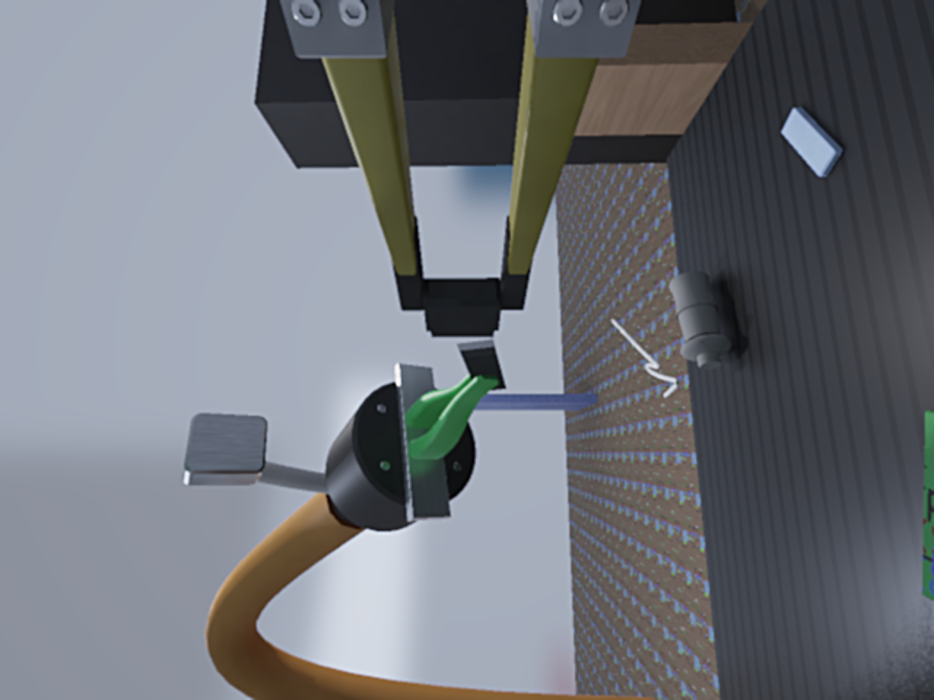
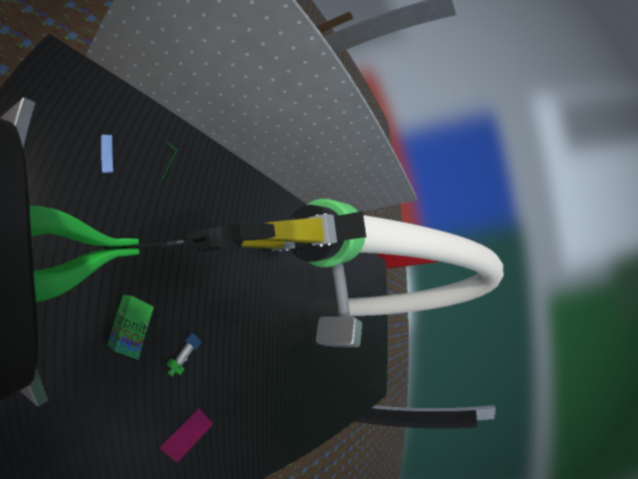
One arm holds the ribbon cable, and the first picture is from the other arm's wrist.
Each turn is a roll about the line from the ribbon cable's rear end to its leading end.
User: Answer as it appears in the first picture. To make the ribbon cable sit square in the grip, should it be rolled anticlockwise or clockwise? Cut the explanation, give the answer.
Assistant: anticlockwise
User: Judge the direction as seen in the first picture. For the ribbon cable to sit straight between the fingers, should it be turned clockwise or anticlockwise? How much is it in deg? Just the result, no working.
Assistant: 7 degrees anticlockwise
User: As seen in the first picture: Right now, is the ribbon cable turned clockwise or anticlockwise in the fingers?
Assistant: clockwise
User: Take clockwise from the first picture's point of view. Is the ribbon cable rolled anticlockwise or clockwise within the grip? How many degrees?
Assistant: 7 degrees clockwise
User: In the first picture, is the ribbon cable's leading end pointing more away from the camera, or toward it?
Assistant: toward
